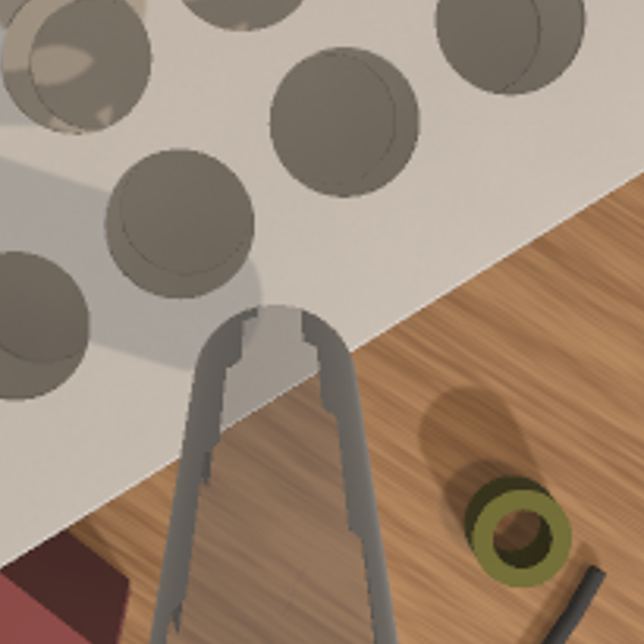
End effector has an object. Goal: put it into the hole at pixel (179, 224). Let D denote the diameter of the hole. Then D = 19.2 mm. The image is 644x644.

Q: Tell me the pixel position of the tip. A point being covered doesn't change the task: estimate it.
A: (275, 380)

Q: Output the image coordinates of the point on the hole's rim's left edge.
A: (104, 224)

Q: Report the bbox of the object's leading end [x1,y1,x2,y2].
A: [202, 310, 347, 449]

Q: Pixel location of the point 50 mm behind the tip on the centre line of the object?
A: (274, 563)

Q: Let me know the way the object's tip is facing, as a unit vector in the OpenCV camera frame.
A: [0.00, -0.21, 0.98]

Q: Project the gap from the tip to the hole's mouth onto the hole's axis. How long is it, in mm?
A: Unclear from nearly end-on: roughly 17 to 39 mm. A side view would help.

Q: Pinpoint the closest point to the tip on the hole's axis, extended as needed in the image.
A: (172, 240)

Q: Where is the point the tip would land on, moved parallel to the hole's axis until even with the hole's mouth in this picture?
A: (270, 349)

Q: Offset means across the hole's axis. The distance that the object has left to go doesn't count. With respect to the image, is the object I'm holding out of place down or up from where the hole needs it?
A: down

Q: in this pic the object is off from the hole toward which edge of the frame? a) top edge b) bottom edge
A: b

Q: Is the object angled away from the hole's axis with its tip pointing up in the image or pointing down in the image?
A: Up

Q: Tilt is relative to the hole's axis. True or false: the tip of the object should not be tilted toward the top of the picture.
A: True
